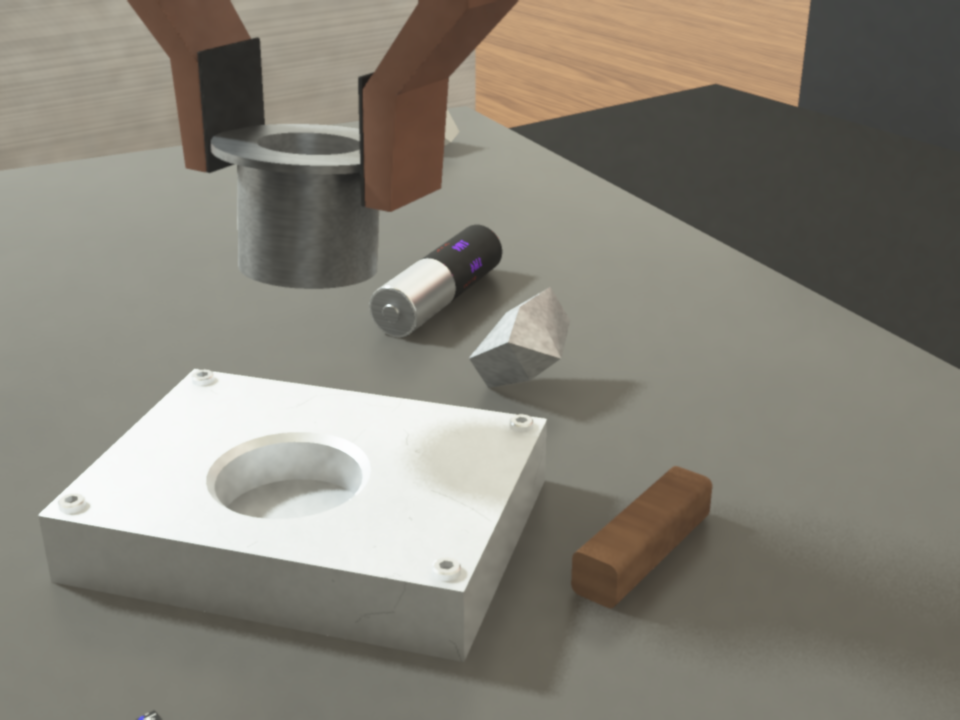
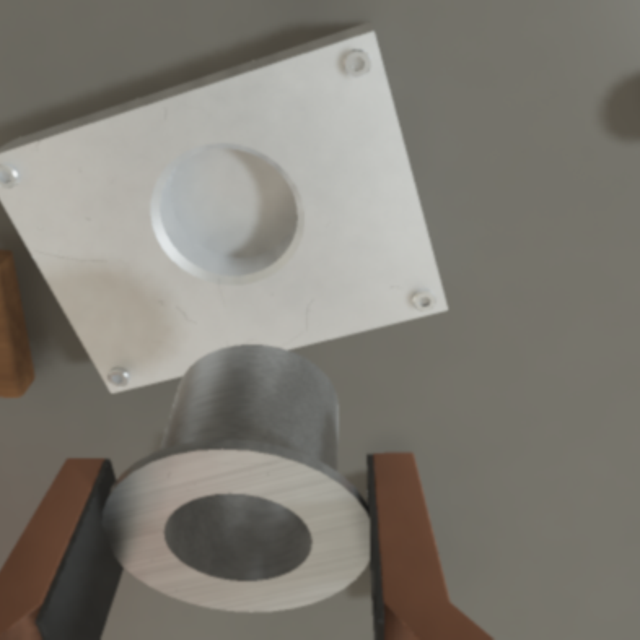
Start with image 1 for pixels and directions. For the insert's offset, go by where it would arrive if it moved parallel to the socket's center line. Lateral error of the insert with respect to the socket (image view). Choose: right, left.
Right
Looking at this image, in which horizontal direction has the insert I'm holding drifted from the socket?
To the right.
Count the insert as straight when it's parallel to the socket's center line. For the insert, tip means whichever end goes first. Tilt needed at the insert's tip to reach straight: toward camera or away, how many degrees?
Away, 5°
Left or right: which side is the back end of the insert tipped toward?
Right
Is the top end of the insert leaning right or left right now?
Right
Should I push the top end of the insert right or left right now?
Left
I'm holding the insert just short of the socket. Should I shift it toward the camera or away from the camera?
I should shift it toward the camera.
